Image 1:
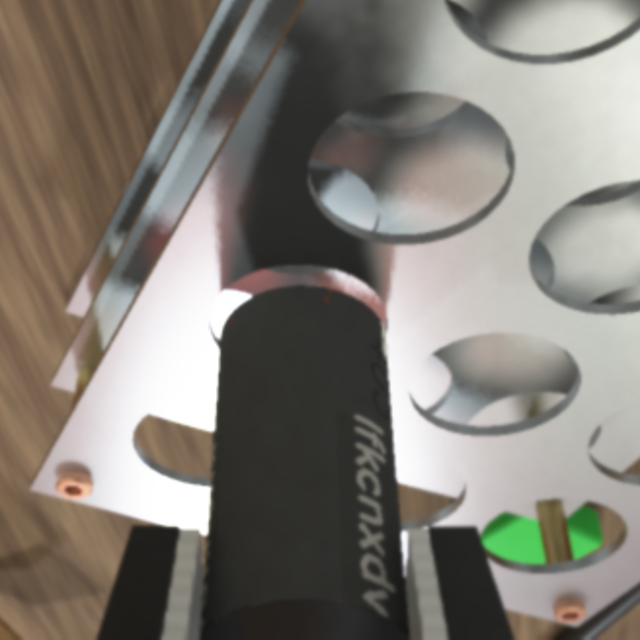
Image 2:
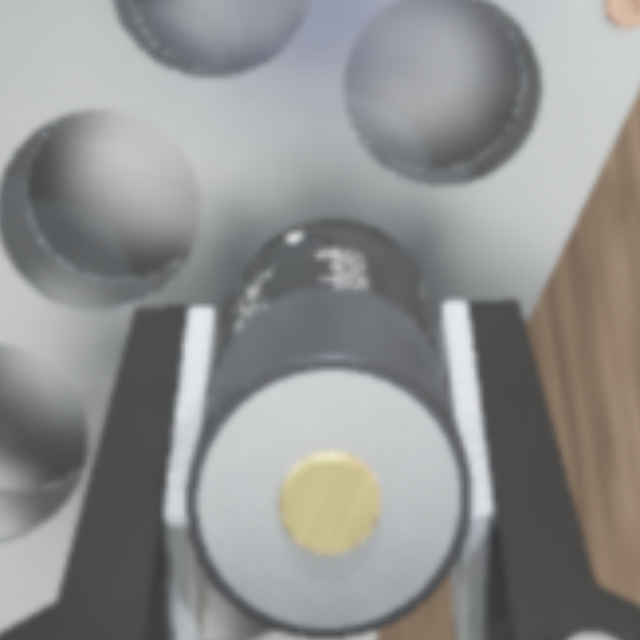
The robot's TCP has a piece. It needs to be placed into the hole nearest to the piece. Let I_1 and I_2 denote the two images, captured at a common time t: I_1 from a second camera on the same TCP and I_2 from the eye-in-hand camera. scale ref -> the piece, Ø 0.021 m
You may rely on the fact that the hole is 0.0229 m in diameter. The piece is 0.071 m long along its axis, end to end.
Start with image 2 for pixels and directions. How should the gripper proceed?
It's lined up and straight, so push it straight in.

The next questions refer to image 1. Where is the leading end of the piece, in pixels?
[302, 338]

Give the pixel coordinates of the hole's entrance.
[298, 326]

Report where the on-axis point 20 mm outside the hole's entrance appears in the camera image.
[299, 462]

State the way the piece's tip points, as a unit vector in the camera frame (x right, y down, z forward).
[0.02, -0.67, 0.74]

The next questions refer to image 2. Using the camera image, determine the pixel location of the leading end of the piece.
[328, 319]

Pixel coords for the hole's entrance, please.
[333, 317]

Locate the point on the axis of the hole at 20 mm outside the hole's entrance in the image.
[333, 353]

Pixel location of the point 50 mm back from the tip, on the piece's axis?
[329, 430]

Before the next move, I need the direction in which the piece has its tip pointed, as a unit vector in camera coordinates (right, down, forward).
[-0.09, -0.02, 1.00]

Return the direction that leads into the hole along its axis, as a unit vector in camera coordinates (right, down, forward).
[-0.09, -0.02, 1.00]

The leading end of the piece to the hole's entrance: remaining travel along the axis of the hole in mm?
1.9 mm

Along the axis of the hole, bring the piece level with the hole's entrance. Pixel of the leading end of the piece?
[328, 316]

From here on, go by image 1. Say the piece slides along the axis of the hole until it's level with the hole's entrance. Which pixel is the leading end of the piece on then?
[302, 327]
